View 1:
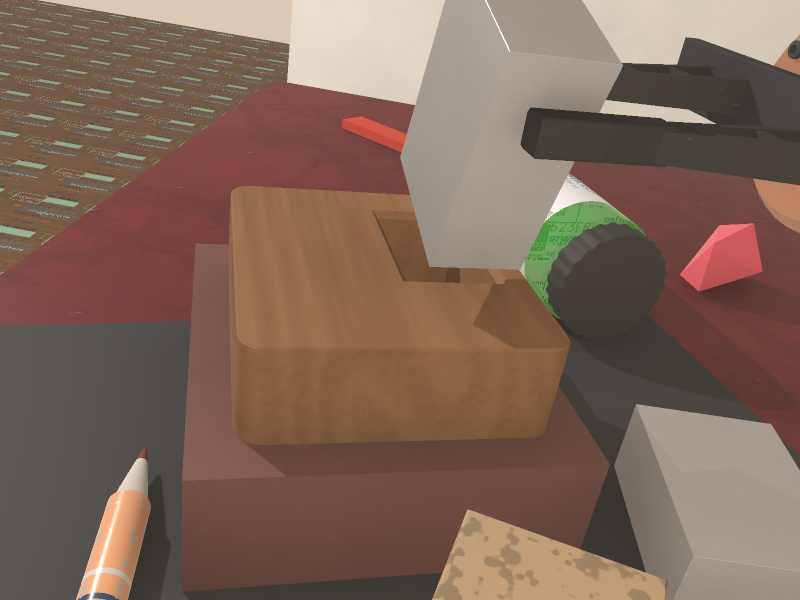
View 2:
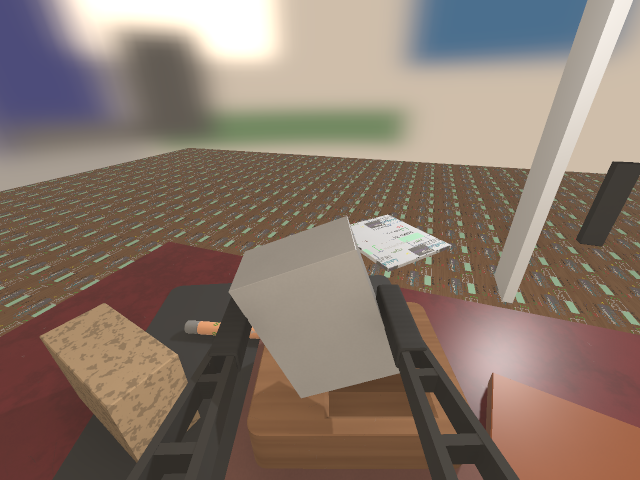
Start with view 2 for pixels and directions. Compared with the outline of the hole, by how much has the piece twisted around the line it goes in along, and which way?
Anticlockwise, 2°.
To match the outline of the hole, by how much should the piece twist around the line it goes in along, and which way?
Clockwise, 2°.
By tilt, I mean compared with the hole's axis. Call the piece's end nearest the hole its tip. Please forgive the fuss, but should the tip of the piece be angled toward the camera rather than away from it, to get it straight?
Yes
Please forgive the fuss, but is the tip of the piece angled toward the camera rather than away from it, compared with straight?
No
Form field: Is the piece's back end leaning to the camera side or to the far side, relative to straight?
The back end leans 6° to the camera side.
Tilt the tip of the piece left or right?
Left
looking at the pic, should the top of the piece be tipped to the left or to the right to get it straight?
right
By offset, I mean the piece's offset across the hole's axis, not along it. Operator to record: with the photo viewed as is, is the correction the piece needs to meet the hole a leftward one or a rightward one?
Rightward
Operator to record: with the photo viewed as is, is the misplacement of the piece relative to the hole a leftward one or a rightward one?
Leftward
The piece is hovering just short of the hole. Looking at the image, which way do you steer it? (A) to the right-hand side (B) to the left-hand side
A
